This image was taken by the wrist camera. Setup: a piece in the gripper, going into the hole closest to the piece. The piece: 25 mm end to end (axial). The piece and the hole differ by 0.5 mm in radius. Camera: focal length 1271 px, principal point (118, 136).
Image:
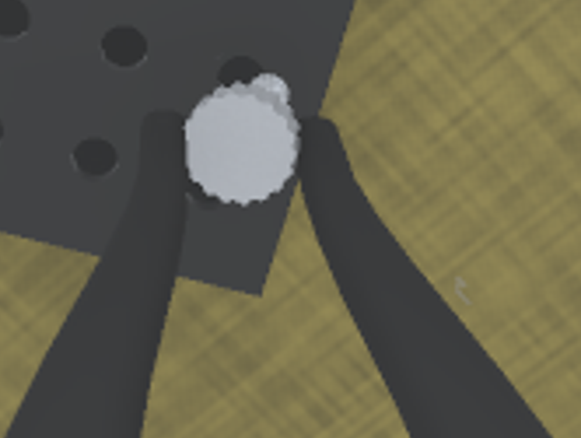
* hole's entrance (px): (241, 79)
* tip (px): (268, 93)
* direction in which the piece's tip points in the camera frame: [0.26, -0.30, 0.92]
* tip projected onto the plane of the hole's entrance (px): (264, 79)
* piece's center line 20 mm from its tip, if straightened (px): (279, 138)
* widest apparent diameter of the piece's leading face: 41 px
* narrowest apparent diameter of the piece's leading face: 39 px
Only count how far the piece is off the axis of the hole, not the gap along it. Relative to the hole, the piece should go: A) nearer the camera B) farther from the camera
A
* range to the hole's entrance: 18.7 cm
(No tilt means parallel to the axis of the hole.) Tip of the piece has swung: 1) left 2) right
2
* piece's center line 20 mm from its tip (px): (244, 137)
